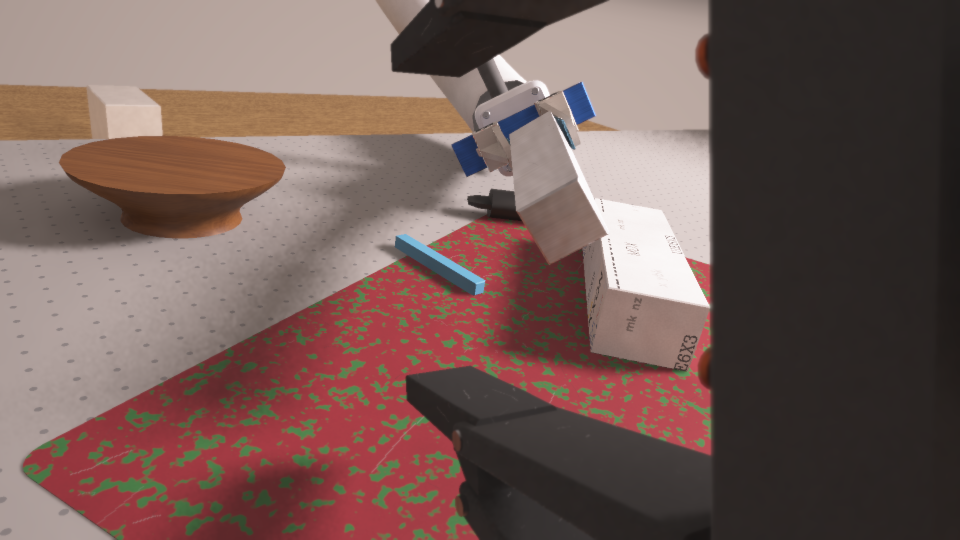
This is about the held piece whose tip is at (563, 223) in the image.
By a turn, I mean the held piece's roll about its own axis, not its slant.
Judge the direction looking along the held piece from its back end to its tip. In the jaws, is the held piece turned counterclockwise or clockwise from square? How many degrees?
6.1 degrees clockwise
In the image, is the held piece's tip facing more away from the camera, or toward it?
toward
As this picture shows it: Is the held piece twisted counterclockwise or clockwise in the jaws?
counterclockwise
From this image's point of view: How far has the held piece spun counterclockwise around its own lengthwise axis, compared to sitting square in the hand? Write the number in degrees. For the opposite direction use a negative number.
6.1
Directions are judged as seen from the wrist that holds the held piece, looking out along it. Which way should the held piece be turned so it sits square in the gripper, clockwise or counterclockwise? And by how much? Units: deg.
6.1 degrees counterclockwise
